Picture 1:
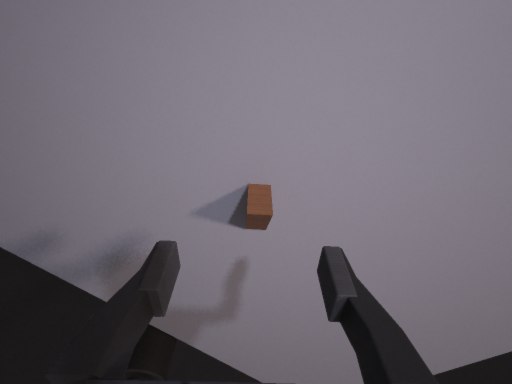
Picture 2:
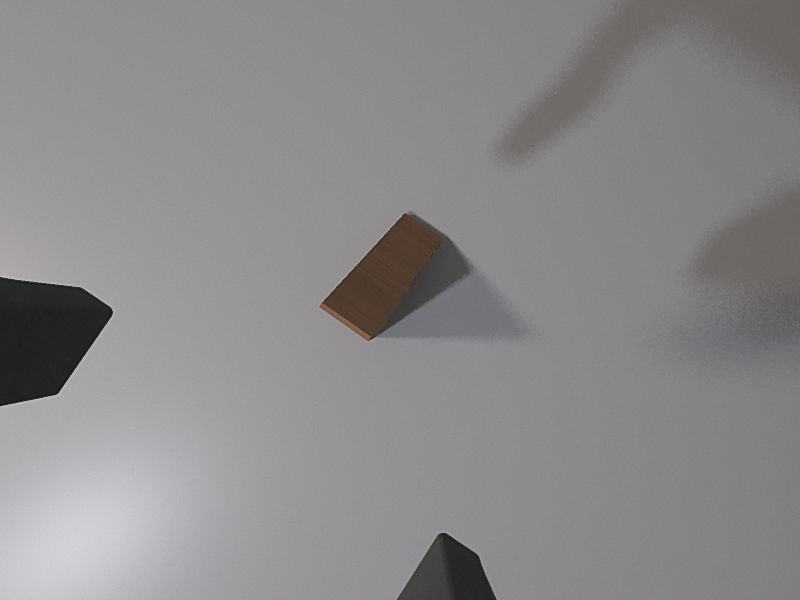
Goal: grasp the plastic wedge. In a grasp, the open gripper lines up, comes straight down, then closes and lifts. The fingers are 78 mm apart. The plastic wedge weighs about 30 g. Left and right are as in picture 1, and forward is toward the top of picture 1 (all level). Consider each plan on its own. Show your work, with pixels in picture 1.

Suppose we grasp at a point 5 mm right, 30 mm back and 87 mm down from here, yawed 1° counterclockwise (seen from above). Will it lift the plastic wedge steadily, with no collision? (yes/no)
Open fingertips: (214, 206) and (302, 208)
Their height above the table: 37 mm
Way in: clear.
The fingers overlap it by 10 mm from their tips.
Width at the pads: 22 mm
Once gripped, the pads press on it head-on.
Weight: about 30 g
Center of mass: (258, 210), 17 mm horizontally from the middle of where it's gripped
The pads can hold that.
Answer: yes

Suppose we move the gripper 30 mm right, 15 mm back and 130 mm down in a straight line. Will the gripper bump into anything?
Path of the gripper's tip: (249, 256) to (283, 169)
Height above the table: 124 mm to -6 mm
After 129 mm, a finger hits the table at (241, 178).
Answer: Yes.

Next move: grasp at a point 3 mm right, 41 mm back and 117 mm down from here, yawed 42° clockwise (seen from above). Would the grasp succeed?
Open fingertips: (227, 174) and (282, 219)
Their height above the table: 7 mm
Way in: clear.
The fingers overlap it by 40 mm from their tips.
Width at the pads: 36 mm
Once gripped, the pads press on it head-on.
Weight: about 30 g
Center of mass: (258, 210), 8 mm horizontally from the middle of where it's gripped
The pads can hold that.
Answer: Yes.

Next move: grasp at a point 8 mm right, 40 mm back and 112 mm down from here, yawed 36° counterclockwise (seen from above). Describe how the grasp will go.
Open fingertips: (229, 217) and (295, 181)
Their height above the table: 12 mm
Way in: clear.
The fingers overlap it by 35 mm from their tips.
Width at the pads: 35 mm
Once gripped, the pads press on it head-on.
Weight: about 30 g
Center of mass: (258, 210), 9 mm horizontally from the middle of where it's gripped
The pads can hold that.
Answer: It's held firmly, and lifts cleanly.

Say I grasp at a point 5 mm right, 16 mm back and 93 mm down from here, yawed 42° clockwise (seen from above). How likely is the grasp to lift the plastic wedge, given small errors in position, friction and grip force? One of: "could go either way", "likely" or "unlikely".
Open fingertips: (225, 162) and (287, 215)
Their height above the table: 30 mm
Way in: clear.
The fingers overlap it by 17 mm from their tips.
They meet a corner or a slope.
That's too steep for friction to hold.
Answer: unlikely
